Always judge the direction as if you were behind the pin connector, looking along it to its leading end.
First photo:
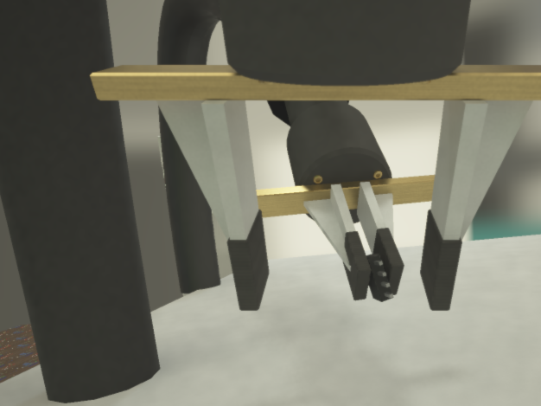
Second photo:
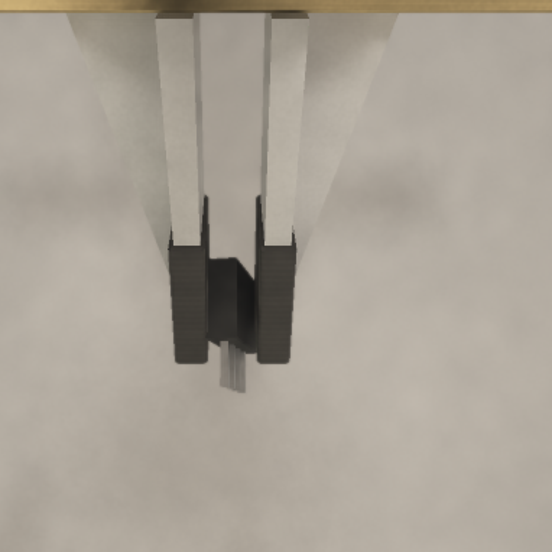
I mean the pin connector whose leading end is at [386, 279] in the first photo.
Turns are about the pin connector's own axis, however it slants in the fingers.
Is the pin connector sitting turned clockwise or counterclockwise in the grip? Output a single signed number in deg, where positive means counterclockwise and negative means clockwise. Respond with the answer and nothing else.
-13
